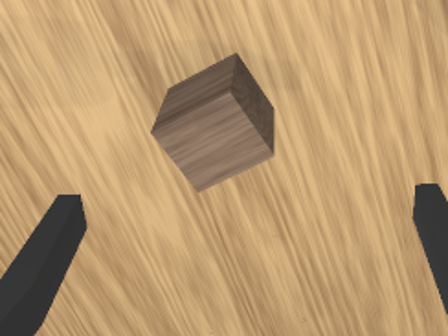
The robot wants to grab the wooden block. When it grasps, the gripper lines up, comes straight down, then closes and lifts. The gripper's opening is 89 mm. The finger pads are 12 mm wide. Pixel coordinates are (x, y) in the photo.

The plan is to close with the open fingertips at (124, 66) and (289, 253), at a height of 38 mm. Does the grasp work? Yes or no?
No
